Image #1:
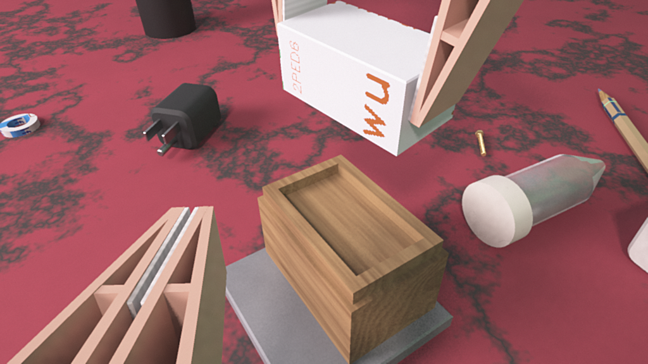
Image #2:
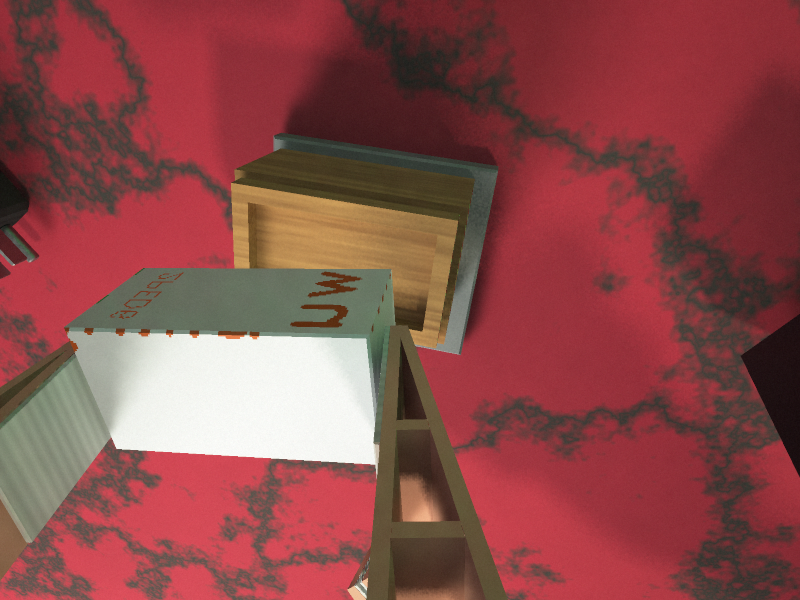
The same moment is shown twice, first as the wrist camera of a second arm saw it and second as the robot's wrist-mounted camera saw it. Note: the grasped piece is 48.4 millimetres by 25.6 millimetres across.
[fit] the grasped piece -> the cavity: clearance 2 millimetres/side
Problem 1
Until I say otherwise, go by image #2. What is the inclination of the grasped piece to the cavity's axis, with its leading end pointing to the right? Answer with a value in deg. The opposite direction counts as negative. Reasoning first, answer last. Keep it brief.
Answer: Leading end at (275, 326)
20 mm back along its center line: (233, 389)
If it were straight, that would be at (227, 384)
The difference has a component of 5.7 px to the right
At about 5.7 px/mm, that's 5.7 / 5.7 = 1.0 mm
Its back end leans asin(1.0 / 20) = 3° that way, so its leading end points to the left
So: -3
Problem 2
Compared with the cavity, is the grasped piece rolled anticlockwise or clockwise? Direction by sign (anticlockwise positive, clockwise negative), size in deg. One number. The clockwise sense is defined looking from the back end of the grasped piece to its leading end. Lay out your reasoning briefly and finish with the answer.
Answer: Across its leading end, its midline runs from (165, 323) to (393, 328)
Matched to the cavity, that would run from (161, 307) to (393, 345)
So it's rolled about 9° anticlockwise
So: 9
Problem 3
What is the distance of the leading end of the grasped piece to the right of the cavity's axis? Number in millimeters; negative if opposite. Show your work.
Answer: Leading end at (275, 326), cavity at (337, 268)
Gap along the axis ≈ 43.7 mm
Pushed straight in, it lands at (338, 249)
Its miss has a component of 2.3 px to the right
Scale that way ≈ 3.48 px/mm
Offset = 2.3 / 3.48 = 0.7 mm
So: 0.7
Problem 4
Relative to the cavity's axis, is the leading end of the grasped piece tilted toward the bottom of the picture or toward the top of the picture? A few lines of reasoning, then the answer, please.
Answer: Leading end at (275, 326)
20 mm back along its center line: (233, 389)
If it were straight, that would be at (227, 384)
The difference has a component of 4.3 px toward the bottom of the picture
At about 5.07 px/mm, that's 4.3 / 5.07 = 0.8 mm
Its back end leans asin(0.8 / 20) = 2° that way, so its leading end points toward the top of the picture
So: Up
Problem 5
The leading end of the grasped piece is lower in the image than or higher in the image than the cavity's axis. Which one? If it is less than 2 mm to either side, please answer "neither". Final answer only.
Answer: Higher
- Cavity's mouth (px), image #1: (346, 211)
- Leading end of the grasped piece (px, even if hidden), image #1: (363, 103)
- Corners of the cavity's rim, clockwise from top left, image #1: (277, 188), (338, 163), (424, 237), (356, 276)
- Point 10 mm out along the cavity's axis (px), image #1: (346, 191)
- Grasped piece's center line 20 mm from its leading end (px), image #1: (366, 43)
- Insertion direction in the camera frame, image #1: [0.02, 0.77, 0.64]
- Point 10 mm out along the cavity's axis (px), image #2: (326, 283)
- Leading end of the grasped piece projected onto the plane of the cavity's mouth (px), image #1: (358, 205)
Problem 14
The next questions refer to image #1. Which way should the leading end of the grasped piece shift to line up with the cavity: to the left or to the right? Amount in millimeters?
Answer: Left, 4.7 mm
